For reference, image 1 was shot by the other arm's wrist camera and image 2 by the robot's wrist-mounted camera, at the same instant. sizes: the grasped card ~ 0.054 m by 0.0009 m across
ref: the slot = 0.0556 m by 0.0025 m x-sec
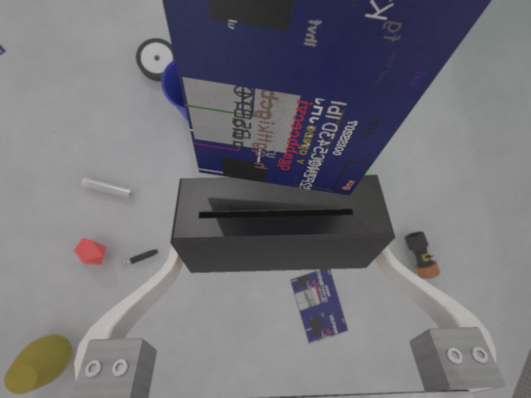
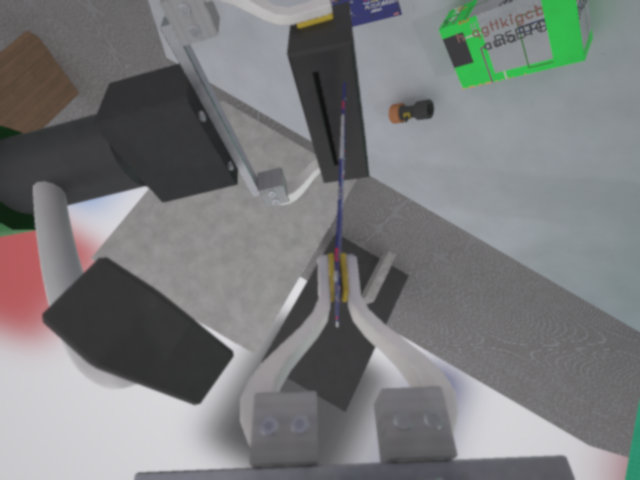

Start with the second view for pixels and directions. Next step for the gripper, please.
Swing the grasped card's tail end 3° to the right and 5° nearer to the camera, pivoting on its leading end. Roll it 9° anticlockwise, as seen from its tail end. Move the grasped card 7.9 mm to the left and 1.6 mm further from the camera. Then slide it straight in.
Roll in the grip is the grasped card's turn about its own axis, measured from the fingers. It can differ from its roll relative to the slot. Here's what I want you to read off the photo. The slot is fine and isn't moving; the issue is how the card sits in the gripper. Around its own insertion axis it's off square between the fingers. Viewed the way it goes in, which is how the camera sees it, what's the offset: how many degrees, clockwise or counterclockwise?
3 degrees counterclockwise
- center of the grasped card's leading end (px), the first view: (274, 183)
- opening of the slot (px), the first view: (276, 213)
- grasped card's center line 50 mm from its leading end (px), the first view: (302, 58)
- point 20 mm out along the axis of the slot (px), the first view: (279, 181)
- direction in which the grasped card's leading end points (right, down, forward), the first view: [-0.09, 0.46, 0.88]
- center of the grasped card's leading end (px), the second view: (343, 131)
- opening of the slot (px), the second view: (327, 125)
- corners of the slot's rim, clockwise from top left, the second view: (312, 72), (318, 71), (338, 165), (334, 166)
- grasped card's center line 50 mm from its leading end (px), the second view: (340, 221)
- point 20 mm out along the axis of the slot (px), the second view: (327, 153)
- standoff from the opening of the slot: 7.4 mm
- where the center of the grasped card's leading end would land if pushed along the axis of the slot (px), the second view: (343, 121)
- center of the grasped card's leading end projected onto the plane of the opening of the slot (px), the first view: (274, 194)
